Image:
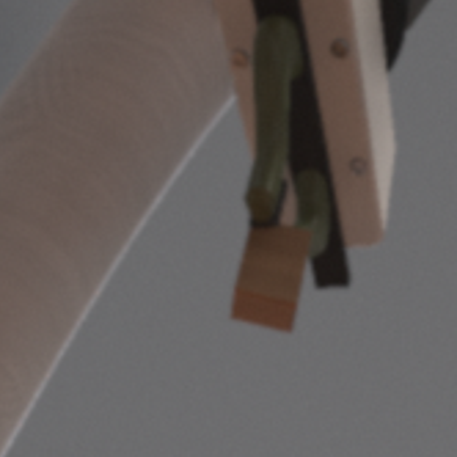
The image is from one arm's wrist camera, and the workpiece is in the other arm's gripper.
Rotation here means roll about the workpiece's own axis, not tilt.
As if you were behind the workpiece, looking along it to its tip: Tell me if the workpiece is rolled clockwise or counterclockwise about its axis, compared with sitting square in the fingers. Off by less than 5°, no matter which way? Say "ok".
counterclockwise

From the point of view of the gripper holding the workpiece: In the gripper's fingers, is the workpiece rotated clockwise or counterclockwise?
counterclockwise
